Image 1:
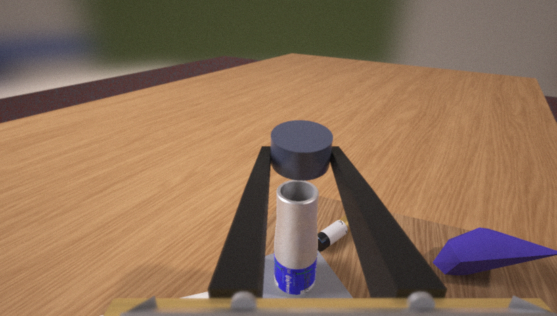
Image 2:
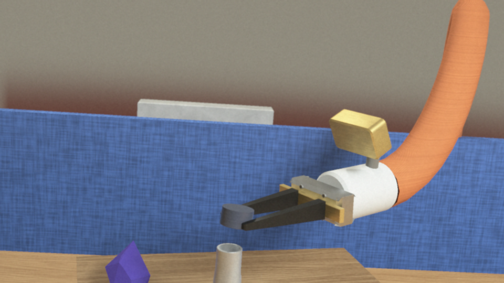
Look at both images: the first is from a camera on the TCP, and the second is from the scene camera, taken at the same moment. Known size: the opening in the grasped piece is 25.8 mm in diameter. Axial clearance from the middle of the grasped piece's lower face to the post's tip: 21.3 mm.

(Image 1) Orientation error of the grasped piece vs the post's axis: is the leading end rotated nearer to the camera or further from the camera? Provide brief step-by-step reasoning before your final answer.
Leading end at (300, 162)
10 mm back along its center line: (301, 146)
If it were straight, that would be at (300, 144)
The difference has a component of 1.1 px nearer to the camera
At about 0.88 px/mm, that's 1.1 / 0.88 = 1.2 mm
Its rear end leans asin(1.2 / 10) = 7° that way, so its leading end points further from the camera
So: further
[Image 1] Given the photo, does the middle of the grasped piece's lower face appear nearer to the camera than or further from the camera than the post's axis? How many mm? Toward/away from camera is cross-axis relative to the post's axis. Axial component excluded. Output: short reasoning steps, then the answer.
Image 1: leading end at (300, 162), post at (297, 190)
Image 2: leading end at (235, 225), post at (229, 247)
Let g be the gap along the axis, d the offset away from image 1's camera, and s the offset to the right in image 1
s ≈ 0.8 mm
In image 1 it looks 14.5 mm out along the axis: 0.82 g + 0.57 d = 14.5
In image 2 it looks 4.0 mm across the axis (right is positive): -0.84 d - 0.54 s = 4.0
Solving: g = 21.4 mm, d = -5.3 mm
So: nearer, 5.3 mm
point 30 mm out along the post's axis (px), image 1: (299, 142)
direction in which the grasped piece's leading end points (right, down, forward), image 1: [-0.01, 0.82, 0.57]
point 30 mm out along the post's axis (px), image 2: (231, 217)
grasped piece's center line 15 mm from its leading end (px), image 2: (238, 209)
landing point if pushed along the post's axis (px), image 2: (233, 246)
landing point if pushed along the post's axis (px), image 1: (298, 196)
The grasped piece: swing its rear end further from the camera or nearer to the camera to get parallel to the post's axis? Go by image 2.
nearer
